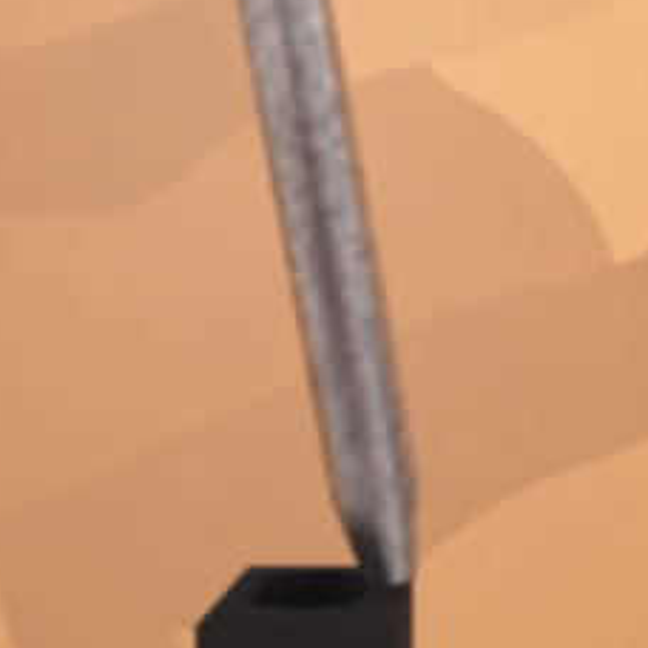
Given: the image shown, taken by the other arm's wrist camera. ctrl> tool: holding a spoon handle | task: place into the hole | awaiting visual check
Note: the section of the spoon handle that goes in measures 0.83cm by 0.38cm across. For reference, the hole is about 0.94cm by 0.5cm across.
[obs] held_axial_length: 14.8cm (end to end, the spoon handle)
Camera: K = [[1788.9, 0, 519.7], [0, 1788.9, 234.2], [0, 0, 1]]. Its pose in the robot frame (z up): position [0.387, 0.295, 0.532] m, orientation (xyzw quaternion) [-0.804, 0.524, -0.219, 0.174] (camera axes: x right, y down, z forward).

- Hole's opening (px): (312, 588)
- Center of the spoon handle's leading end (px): (393, 574)
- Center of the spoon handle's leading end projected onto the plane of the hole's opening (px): (393, 582)
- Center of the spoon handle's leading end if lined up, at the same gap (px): (312, 579)
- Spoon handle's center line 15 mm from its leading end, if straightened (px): (394, 241)

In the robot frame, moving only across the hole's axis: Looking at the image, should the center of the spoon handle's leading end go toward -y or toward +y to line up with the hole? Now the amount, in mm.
3.2 mm +y

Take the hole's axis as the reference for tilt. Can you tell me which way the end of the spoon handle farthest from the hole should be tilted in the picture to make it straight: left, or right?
Right

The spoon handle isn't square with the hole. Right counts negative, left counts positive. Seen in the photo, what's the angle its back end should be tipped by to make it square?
-10.7°

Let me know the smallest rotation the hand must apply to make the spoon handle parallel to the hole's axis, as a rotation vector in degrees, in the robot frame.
[6, 1, -9]

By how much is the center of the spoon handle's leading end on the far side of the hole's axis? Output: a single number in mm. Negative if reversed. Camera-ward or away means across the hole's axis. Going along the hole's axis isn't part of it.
1.0

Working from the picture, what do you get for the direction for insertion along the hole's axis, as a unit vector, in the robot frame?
[-0.78, -0.39, -0.50]

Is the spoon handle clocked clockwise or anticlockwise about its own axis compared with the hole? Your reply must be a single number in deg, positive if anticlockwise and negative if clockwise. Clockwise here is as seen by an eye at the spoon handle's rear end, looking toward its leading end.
0.0
